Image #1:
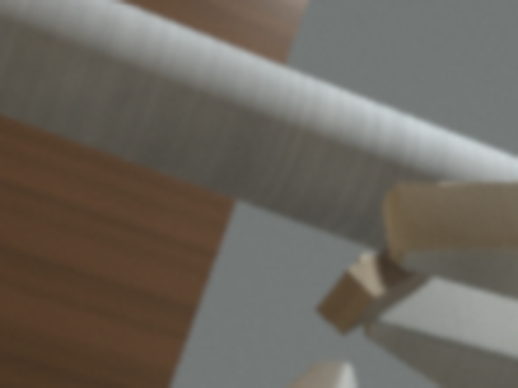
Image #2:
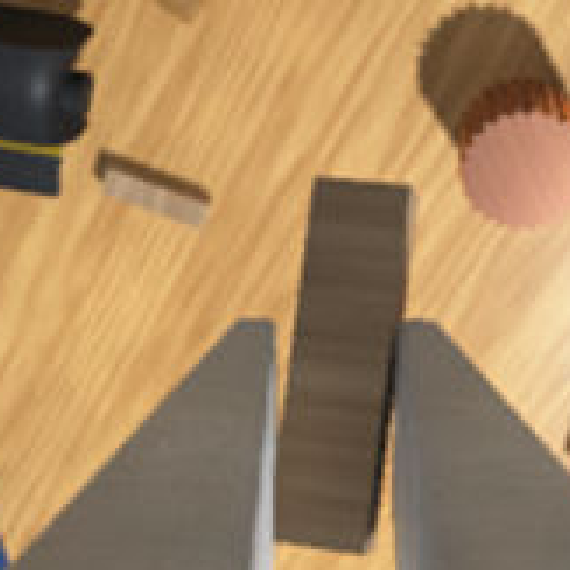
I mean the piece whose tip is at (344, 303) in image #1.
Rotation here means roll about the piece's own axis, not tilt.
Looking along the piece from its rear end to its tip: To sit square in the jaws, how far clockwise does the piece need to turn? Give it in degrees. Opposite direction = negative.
11

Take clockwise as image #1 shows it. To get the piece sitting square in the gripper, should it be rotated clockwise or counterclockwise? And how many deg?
counterclockwise, 11°

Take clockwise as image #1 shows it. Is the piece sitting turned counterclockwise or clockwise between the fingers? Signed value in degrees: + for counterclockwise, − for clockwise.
-11

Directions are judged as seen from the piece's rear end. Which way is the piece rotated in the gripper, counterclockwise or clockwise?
counterclockwise
